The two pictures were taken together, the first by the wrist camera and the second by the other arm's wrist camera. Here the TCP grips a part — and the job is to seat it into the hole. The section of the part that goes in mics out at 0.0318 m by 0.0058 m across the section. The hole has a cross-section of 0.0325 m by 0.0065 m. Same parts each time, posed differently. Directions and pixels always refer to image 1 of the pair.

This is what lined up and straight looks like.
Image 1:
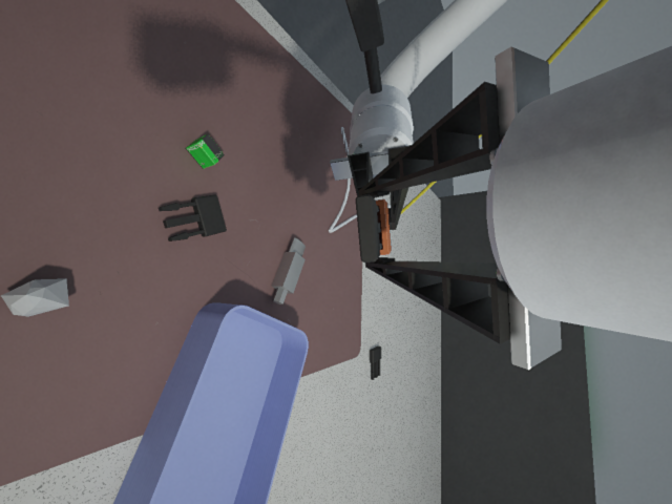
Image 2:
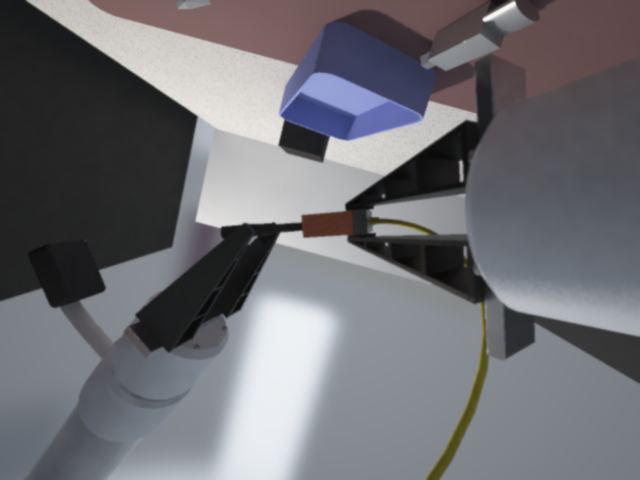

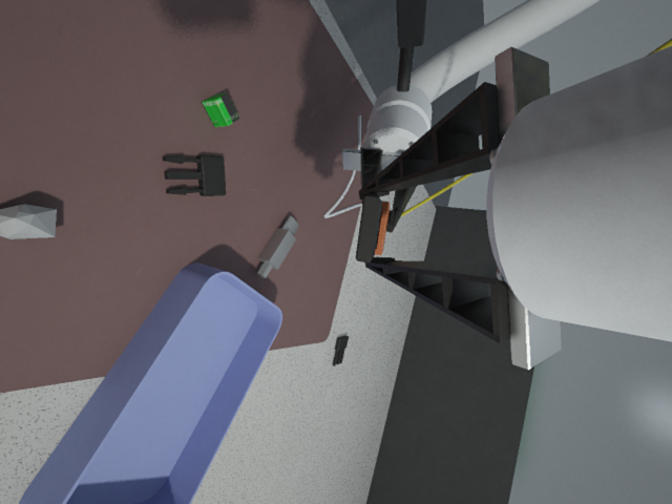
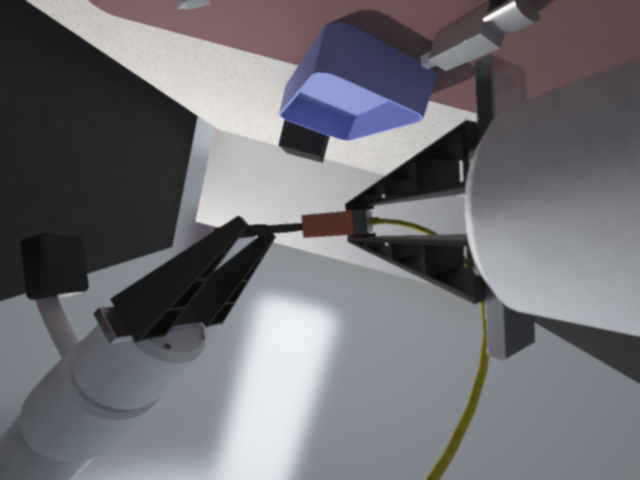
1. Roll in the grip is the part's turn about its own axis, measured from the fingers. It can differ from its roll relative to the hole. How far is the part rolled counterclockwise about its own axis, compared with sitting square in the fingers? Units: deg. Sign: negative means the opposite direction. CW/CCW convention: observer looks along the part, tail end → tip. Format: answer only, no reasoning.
-13
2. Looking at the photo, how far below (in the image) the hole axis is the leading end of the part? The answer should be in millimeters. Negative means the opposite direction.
0.0
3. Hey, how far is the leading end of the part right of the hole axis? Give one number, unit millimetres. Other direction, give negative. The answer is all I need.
0.3

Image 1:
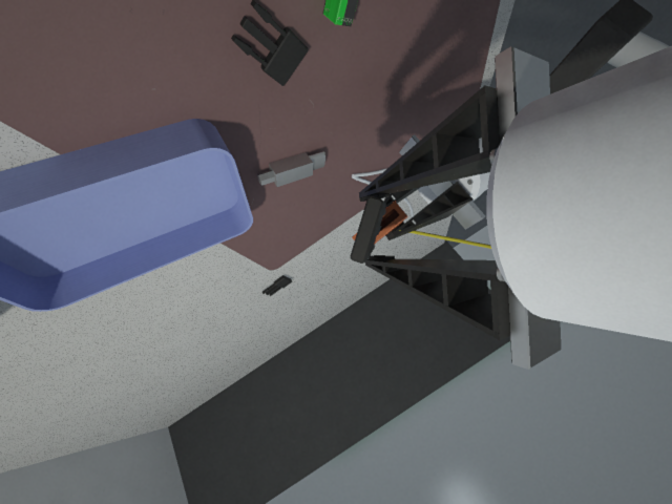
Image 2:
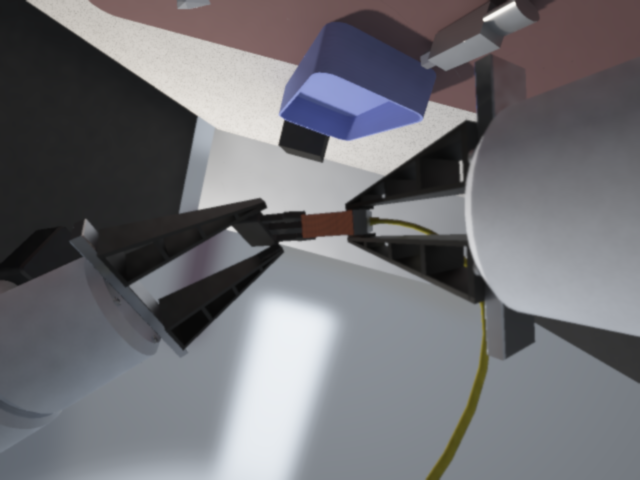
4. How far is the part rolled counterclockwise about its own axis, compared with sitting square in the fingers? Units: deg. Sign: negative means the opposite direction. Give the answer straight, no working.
-22
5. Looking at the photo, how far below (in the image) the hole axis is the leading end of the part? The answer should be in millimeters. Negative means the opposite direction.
1.5
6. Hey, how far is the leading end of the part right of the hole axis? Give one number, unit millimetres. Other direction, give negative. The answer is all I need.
-1.7

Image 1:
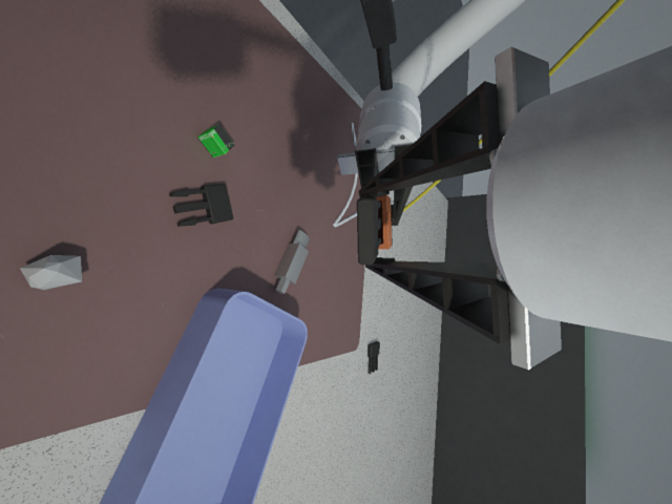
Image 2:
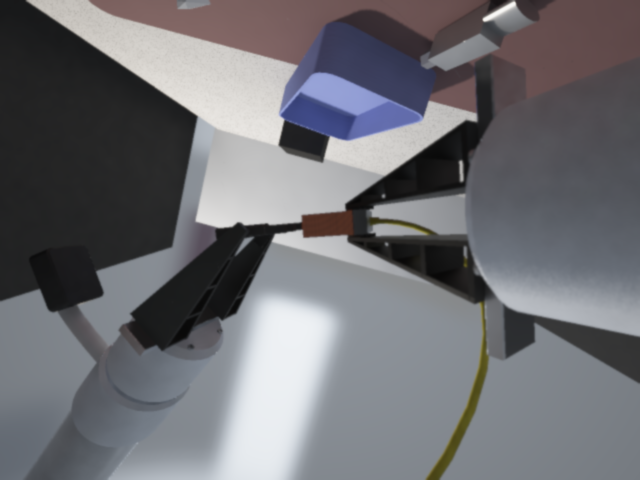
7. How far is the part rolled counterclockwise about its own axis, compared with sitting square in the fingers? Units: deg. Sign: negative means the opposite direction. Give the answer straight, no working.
-5
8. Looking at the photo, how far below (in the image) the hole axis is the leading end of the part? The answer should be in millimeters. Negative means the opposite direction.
0.3
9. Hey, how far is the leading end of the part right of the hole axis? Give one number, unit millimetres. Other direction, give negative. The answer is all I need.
0.1

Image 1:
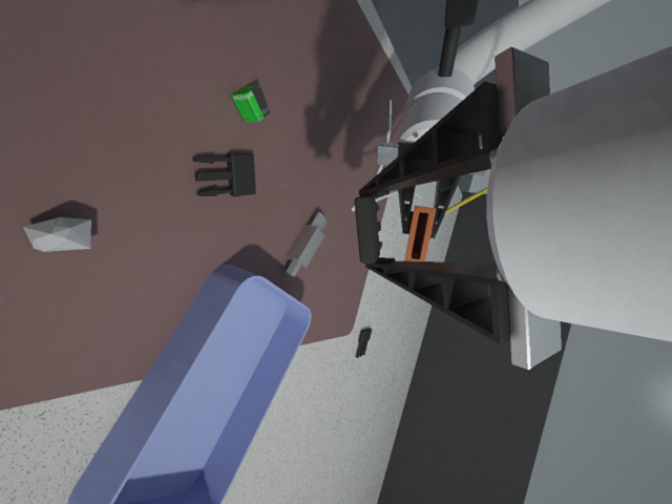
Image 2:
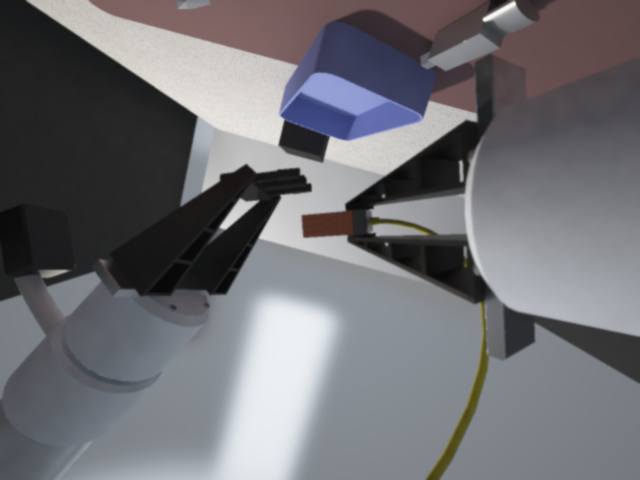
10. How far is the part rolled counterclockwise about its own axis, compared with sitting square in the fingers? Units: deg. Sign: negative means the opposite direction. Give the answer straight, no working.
0
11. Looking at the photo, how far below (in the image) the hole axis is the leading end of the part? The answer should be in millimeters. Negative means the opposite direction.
-6.5
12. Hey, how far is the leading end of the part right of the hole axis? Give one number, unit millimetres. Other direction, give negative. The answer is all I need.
-29.2
